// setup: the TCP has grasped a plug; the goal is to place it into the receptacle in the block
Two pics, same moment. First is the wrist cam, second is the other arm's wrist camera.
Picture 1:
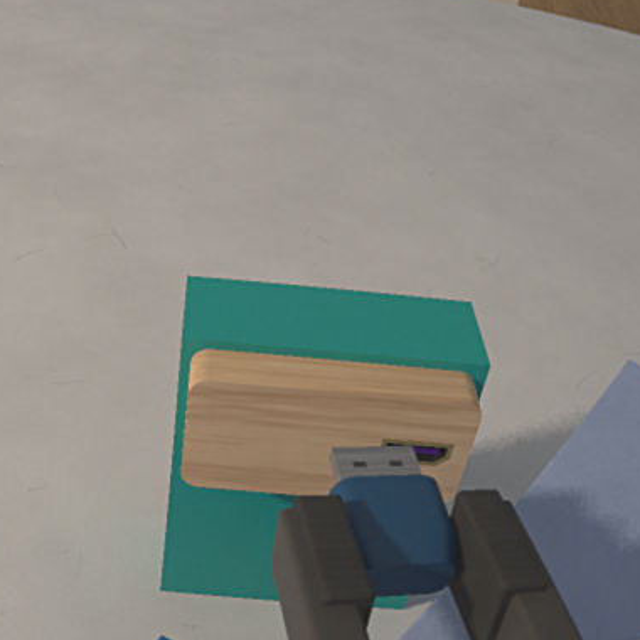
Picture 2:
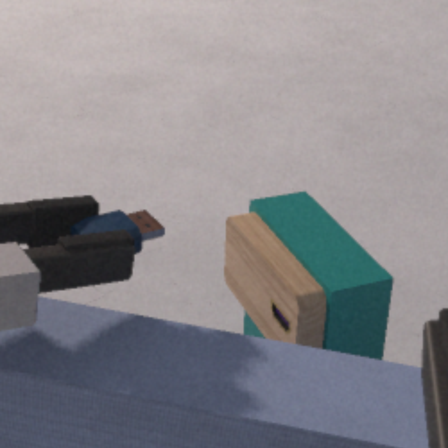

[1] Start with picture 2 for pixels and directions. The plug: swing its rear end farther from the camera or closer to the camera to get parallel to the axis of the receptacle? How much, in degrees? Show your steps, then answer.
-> If it were straight, the plug would be seen about 74° from end-on
It's seen about 67° from end-on
Its rear end leans 74 - 67 = 7° closer to the camera, so its leading end points farther from the camera
So: 7 deg farther

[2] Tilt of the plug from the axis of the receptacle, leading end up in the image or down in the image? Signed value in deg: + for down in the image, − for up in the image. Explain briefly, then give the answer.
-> Leading end at (155, 224)
10 mm back along its center line: (127, 231)
If it were straight, that would be at (126, 229)
The difference has a component of 2.6 px down in the image
At about 3.06 px/mm, that's 2.6 / 3.06 = 0.8 mm
Its rear end leans asin(0.8 / 10) = 5° that way, so its leading end points up in the image
So: -5

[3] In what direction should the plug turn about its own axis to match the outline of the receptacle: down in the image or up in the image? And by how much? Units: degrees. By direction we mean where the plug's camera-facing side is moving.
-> 0 deg

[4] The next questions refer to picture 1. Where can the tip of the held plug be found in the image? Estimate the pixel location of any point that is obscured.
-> (369, 455)

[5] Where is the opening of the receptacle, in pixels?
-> (415, 453)

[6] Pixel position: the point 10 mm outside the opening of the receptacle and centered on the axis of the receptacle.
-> (420, 485)

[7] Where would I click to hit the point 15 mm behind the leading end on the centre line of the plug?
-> (389, 522)

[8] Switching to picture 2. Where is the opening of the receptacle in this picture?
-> (280, 318)

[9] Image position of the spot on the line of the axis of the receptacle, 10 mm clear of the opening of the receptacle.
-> (254, 324)

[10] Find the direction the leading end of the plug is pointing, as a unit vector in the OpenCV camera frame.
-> [0.80, -0.22, 0.56]

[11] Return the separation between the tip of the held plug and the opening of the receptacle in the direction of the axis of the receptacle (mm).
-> 38.2

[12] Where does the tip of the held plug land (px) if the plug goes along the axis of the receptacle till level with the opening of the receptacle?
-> (261, 206)

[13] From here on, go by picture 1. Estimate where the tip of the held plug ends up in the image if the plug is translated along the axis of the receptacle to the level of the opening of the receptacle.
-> (351, 319)

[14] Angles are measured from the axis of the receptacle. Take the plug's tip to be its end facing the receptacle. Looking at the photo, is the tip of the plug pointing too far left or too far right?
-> It's pointing too far left.

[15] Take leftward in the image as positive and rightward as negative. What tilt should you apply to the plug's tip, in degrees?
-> -8°
